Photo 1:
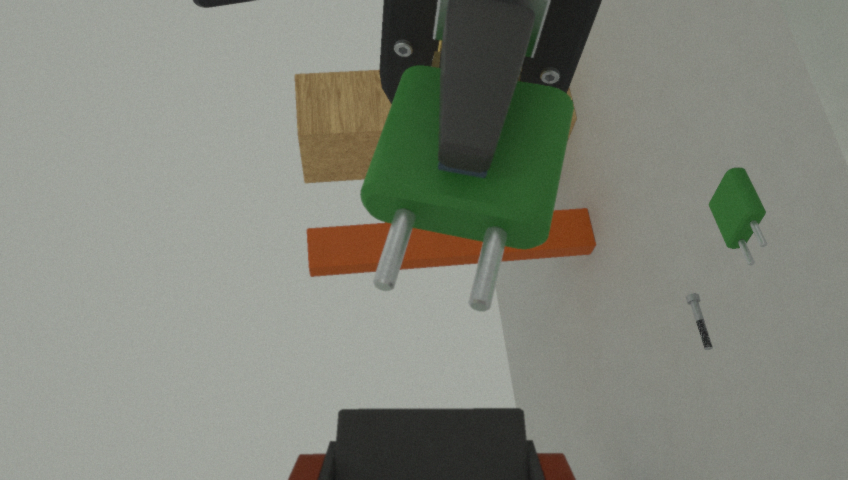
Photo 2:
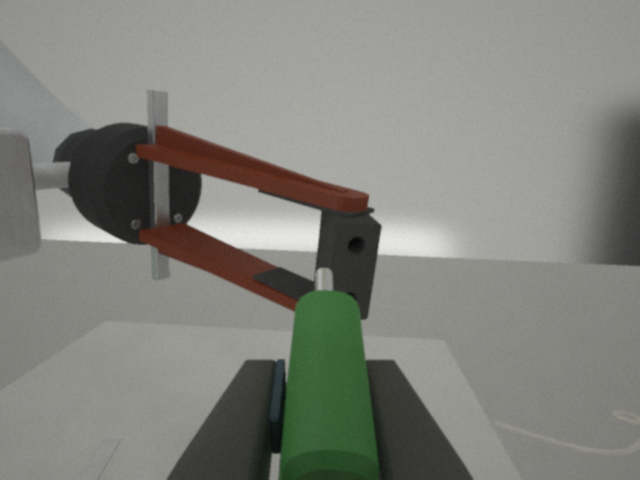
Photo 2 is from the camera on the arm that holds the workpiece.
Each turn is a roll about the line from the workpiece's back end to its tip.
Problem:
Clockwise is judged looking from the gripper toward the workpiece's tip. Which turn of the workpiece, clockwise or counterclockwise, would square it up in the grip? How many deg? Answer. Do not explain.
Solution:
7 deg counterclockwise

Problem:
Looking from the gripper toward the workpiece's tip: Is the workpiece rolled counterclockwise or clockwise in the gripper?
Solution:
Clockwise
